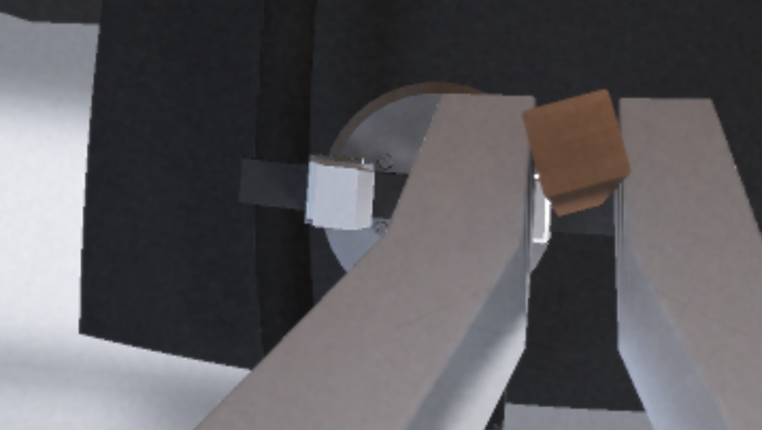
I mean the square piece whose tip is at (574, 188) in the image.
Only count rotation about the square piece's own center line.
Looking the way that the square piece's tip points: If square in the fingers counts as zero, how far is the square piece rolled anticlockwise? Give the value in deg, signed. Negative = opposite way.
17
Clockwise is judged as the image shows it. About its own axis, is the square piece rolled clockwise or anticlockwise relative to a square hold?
Anticlockwise
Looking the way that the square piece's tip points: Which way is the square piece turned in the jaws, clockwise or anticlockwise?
Anticlockwise
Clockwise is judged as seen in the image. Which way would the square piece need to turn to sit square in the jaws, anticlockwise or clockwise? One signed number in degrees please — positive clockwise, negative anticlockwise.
17
